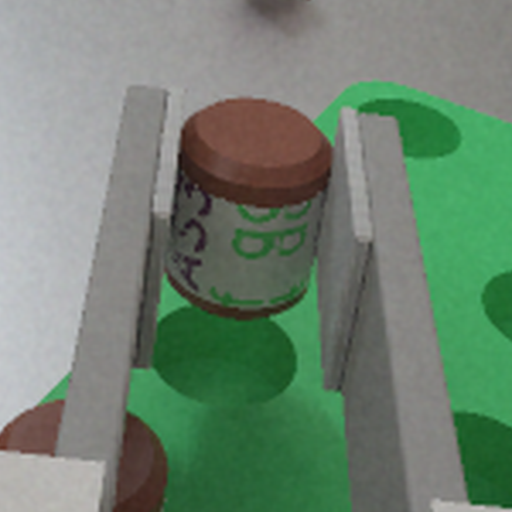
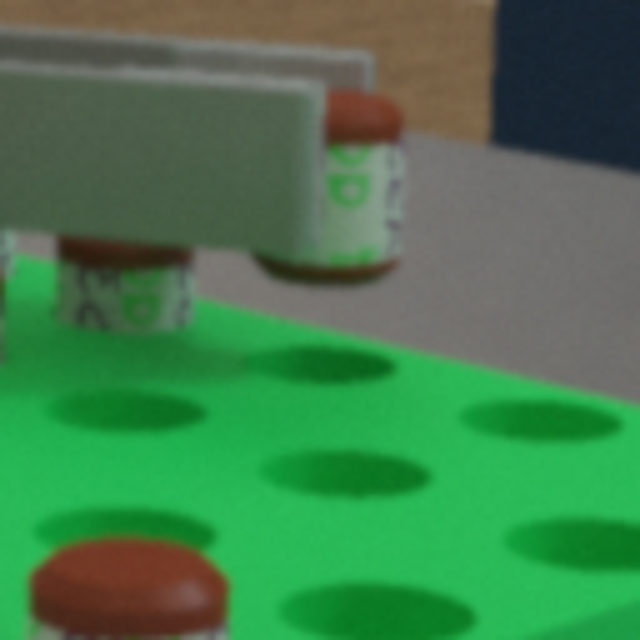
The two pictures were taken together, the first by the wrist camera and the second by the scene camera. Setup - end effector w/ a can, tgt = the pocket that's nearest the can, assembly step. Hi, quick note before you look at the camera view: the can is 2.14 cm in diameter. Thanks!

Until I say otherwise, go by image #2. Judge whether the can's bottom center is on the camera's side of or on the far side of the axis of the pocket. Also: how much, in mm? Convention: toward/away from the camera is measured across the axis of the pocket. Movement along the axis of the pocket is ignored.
0 mm

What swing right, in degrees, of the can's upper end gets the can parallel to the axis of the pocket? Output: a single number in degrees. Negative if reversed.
0

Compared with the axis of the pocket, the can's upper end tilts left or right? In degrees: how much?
0°

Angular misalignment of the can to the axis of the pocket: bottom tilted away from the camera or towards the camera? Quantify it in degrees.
0°
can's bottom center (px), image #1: (234, 280)
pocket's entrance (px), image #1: (223, 352)
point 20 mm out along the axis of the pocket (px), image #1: (240, 243)
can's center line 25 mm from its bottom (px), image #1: (258, 133)
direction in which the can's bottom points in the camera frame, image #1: [-0.13, 0.90, 0.41]
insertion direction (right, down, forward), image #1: [-0.13, 0.90, 0.41]
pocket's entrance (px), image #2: (320, 364)
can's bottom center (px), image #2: (323, 274)
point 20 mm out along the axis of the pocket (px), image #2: (324, 229)
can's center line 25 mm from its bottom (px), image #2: (329, 102)
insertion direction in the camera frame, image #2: [-0.01, 0.98, 0.19]
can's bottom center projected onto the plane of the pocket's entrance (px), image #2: (321, 364)
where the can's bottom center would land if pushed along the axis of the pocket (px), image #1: (223, 351)
